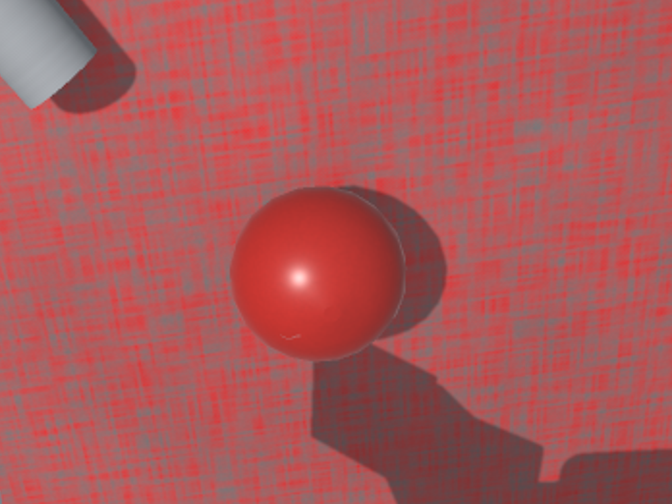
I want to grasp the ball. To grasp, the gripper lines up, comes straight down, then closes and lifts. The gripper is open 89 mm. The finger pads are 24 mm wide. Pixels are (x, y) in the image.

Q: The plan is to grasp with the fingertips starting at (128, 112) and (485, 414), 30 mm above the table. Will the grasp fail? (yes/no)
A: yes
